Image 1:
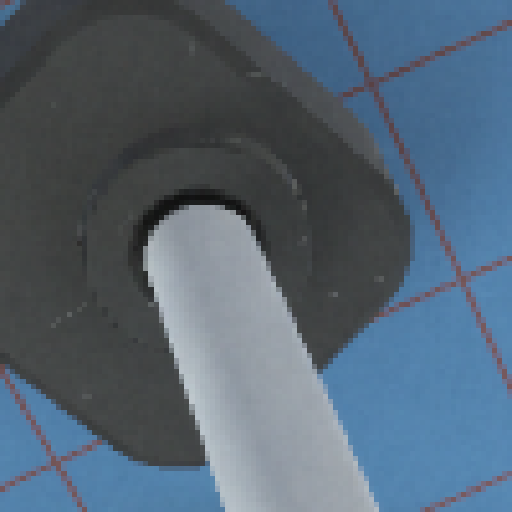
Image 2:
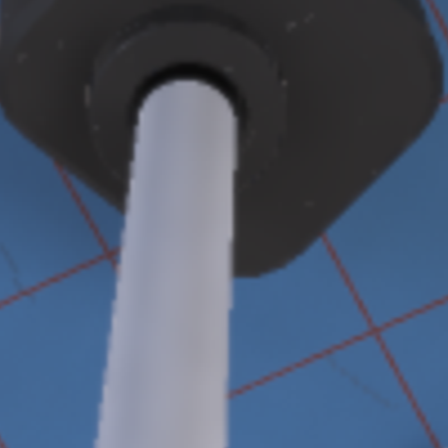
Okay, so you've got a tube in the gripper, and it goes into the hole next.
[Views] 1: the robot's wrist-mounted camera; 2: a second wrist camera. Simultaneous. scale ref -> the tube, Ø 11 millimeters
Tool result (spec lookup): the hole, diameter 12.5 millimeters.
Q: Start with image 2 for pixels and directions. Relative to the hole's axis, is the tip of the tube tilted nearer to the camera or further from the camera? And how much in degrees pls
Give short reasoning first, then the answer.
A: If it were straight, the tube would be seen about 24° from end-on
It's seen about 24° from end-on
Its back end leans 24 - 24 = 0°
Final answer: 0°
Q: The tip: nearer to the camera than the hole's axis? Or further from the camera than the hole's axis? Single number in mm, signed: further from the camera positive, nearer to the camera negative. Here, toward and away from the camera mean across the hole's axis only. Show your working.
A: Image 2: tip at (186,125), hole at (187,115)
Image 1: tip at (201,256), hole at (198,252)
Let g be the gap along the axis, d the offset away from image 2's camera, and s the offset to the right in image 2
s ≈ -0.2 mm
In image 2 it looks 1.1 mm out along the axis: 0.41 g + 0.91 d = 1.1
In image 1 it looks 0.5 mm out along the axis: 0.37 g - 0.92 d - 0.12 s = 0.5
Solving: g = 2.0 mm, d = 0.3 mm
Final answer: 0.3
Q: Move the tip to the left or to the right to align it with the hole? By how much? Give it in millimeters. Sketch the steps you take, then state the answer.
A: Tip at (186,125), hole at (187,115)
Gap along the axis ≈ 2.0 mm
Pushed straight in, it lands at (186,118)
Its miss has a component of 1.8 px to the left
Scale that way ≈ 8.78 px/mm
Offset = 1.8 / 8.78 = 0.2 mm
Final answer: Right, 0.2 mm
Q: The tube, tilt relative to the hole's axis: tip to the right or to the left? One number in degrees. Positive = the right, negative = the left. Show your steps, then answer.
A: Tip at (186,125)
50 mm back along its center line: (169,343)
If it were straight, that would be at (206,346)
The difference has a component of 36.5 px to the left
At about 10.76 px/mm, that's 36.5 / 10.76 = 3.4 mm
Its back end leans asin(3.4 / 50) = 4° that way, so its tip points to the right
Final answer: 4
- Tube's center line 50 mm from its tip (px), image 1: (293,492)
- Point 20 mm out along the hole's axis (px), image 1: (214,331)
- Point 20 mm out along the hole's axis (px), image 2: (194,192)
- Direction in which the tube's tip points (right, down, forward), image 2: [0.09, -0.32, 0.94]
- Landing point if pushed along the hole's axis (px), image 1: (200,249)
